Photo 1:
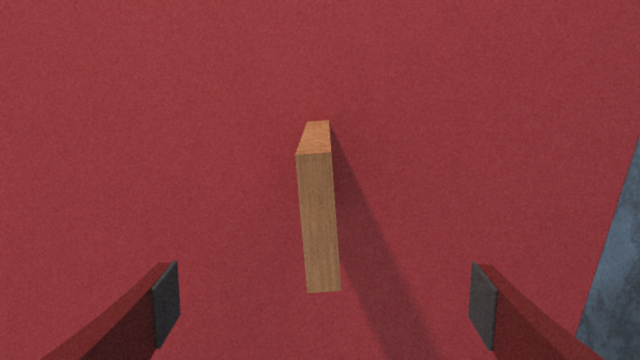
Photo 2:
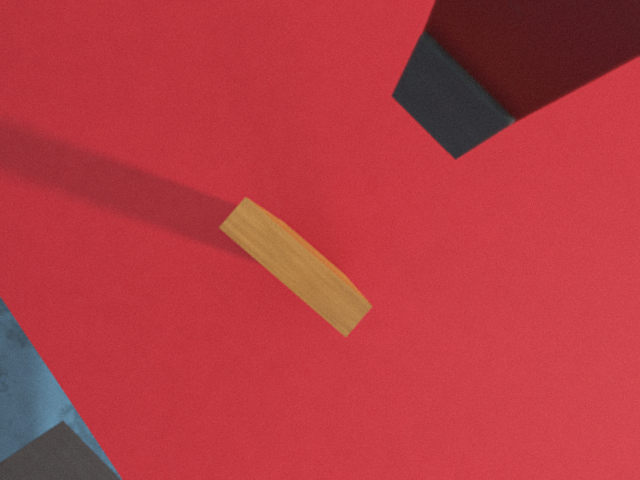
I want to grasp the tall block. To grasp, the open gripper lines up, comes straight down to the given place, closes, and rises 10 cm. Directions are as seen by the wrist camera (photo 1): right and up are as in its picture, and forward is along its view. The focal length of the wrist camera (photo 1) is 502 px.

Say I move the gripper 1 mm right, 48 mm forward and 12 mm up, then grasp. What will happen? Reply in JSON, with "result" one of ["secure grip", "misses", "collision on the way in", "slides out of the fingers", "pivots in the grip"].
{"result": "misses"}

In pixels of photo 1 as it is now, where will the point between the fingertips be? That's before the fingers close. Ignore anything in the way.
[325, 228]
